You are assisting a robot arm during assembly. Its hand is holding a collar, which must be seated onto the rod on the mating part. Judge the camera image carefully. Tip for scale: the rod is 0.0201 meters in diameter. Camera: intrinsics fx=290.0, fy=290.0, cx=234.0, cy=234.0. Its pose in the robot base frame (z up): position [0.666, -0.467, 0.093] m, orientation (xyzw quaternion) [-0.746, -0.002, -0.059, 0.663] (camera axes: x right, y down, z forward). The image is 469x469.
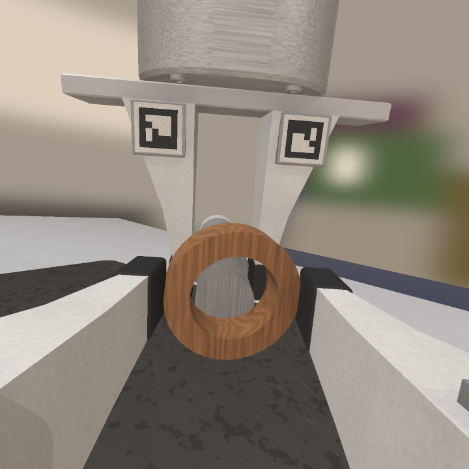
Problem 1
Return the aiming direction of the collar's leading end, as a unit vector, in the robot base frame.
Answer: [-0.12, 0.98, 0.13]
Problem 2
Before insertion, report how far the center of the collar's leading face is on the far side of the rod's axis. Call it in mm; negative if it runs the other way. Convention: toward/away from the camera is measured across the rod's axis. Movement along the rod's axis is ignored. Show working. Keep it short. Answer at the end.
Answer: Leading end at [228, 282], rod at [224, 302]
Gap along the axis ≈ 4.8 mm
Pushed straight on, it lands at [227, 277]
Its miss has a component of 24.8 px towards the camera
Scale that way ≈ 2.8 px/mm
Offset = 24.8 / 2.8 = 8.9 mm
Answer: -8.9
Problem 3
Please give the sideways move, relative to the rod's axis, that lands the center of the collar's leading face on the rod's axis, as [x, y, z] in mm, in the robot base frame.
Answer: [-0.1, 0.9, -9.1]
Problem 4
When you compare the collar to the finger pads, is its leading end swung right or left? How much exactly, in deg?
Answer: Left, 12°
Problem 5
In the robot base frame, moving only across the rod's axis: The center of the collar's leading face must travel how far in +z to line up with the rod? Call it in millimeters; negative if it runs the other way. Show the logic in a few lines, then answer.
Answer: Move right ≈ -2.0 mm, along [0.98, -0.01, 0.21]
Move away from the camera ≈ 8.9 mm, along [0.21, 0.10, -0.97]
z: -2.0 × 0.21 + 8.9 × -0.97 = -9.1 mm
Answer: -9.1
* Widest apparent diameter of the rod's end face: 60 px
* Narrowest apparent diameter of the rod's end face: 54 px
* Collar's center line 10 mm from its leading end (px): [234, 297]
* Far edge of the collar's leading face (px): [234, 335]
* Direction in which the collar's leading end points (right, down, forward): [-0.18, -0.25, 0.95]
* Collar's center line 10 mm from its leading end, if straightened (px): [230, 296]
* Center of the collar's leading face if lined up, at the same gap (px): [225, 309]
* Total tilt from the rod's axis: 6°
